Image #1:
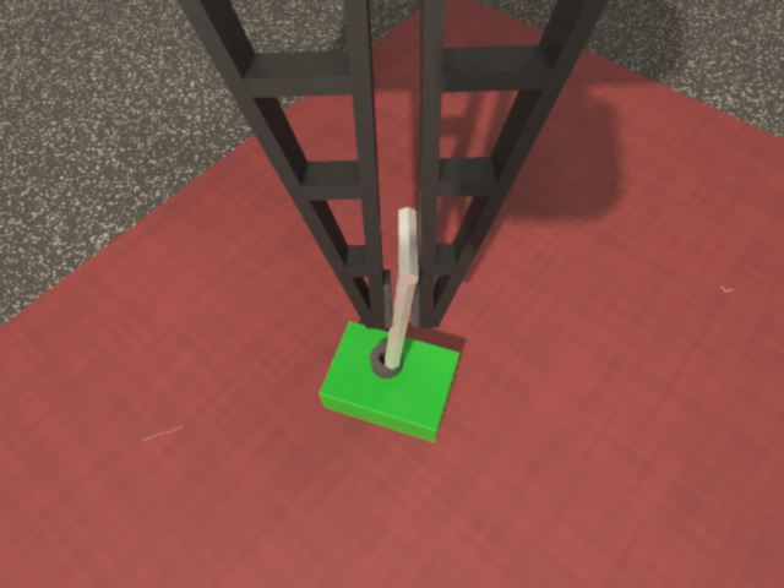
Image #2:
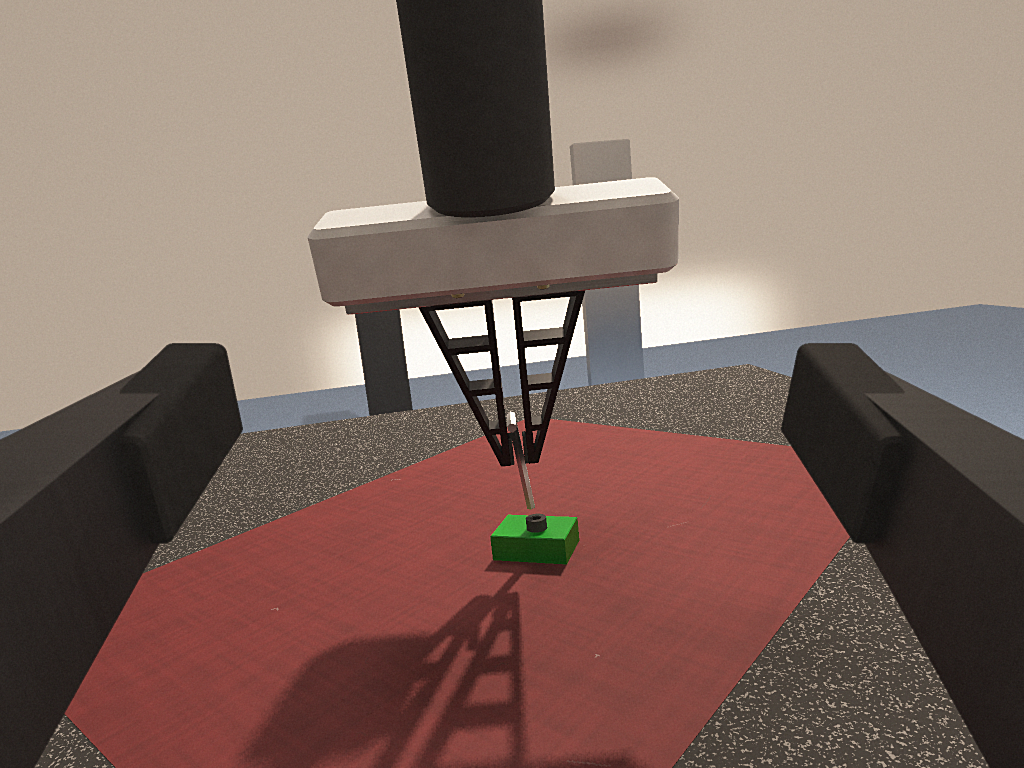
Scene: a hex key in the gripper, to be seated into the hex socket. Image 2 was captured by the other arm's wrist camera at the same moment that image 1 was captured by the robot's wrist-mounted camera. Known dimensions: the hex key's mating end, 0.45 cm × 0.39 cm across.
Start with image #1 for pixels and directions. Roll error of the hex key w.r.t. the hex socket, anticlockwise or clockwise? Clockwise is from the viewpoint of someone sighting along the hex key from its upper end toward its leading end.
Anticlockwise

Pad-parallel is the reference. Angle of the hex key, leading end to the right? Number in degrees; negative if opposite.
-6

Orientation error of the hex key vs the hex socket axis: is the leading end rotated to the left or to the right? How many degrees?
6 degrees left

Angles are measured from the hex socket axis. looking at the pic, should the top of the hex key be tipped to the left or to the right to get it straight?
left

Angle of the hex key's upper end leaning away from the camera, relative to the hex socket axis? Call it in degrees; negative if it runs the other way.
2

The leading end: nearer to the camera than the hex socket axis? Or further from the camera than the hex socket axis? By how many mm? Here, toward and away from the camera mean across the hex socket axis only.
3.6 mm nearer

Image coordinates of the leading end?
[391, 362]

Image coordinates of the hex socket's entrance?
[386, 356]

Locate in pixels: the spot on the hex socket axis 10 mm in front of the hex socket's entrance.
[384, 342]

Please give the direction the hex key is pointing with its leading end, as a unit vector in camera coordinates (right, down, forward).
[-0.08, 0.53, 0.84]

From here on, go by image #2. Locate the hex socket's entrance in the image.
[535, 517]

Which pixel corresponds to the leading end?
[531, 507]

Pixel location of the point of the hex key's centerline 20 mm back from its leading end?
[522, 469]

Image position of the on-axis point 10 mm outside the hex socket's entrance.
[533, 497]

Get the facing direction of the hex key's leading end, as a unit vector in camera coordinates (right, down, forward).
[0.21, 0.95, 0.24]

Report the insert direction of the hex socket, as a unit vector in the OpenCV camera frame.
[0.10, 0.97, 0.20]

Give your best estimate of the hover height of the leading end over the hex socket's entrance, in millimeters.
3.9

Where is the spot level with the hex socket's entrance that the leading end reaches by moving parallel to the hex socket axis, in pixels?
[532, 515]

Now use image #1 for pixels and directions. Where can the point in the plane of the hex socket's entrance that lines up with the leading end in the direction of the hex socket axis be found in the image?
[392, 367]

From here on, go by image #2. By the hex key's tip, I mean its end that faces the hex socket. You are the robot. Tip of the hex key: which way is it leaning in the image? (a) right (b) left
a

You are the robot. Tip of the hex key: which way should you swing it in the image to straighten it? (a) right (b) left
b

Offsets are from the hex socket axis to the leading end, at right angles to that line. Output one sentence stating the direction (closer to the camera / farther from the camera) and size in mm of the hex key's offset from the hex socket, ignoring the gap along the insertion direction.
The hex key is 3.5 mm farther from the camera.

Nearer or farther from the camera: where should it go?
nearer
